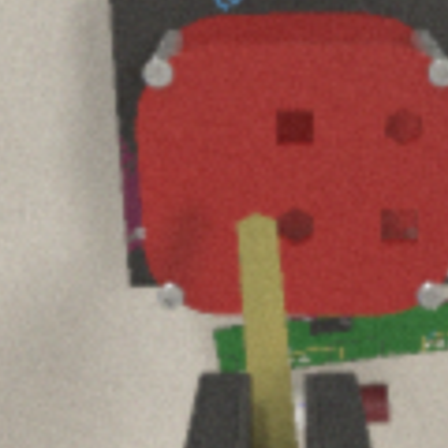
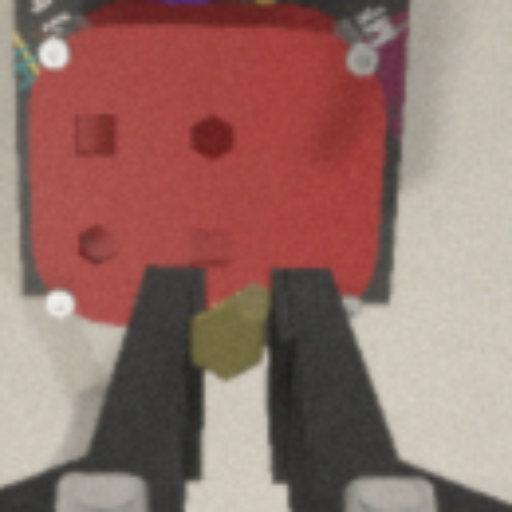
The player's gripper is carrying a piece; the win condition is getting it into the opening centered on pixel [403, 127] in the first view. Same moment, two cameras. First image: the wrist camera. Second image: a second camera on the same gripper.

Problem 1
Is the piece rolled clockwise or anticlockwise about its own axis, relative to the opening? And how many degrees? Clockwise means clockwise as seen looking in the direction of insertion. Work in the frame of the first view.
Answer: 0 degrees
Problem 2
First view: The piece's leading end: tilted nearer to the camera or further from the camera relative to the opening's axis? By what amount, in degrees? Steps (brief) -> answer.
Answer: Leading end at [256, 228]
30 mm back along its center line: [267, 357]
If it were straight, that would be at [253, 302]
The difference has a component of 62.6 px further from the camera
At about 5.77 px/mm, that's 62.6 / 5.77 = 10.8 mm
Its rear end leans asin(10.8 / 30) = 21° that way, so its leading end points nearer to the camera
Answer: Nearer, 21 degrees
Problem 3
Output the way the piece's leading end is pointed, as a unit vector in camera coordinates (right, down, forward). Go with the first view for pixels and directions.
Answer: [-0.04, -0.78, 0.63]
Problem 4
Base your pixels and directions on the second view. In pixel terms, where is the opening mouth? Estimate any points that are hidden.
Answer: [96, 245]
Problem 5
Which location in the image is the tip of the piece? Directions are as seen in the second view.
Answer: [254, 305]
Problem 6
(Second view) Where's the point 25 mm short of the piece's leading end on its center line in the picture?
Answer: [248, 312]
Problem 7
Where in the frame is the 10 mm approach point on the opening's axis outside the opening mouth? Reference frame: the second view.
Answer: [91, 262]
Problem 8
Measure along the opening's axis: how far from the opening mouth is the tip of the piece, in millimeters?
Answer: 42.8 mm
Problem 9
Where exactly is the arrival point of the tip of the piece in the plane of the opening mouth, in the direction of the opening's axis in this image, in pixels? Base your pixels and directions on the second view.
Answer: [249, 220]
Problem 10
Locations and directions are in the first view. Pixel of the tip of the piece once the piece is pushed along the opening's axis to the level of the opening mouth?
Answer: [259, 154]
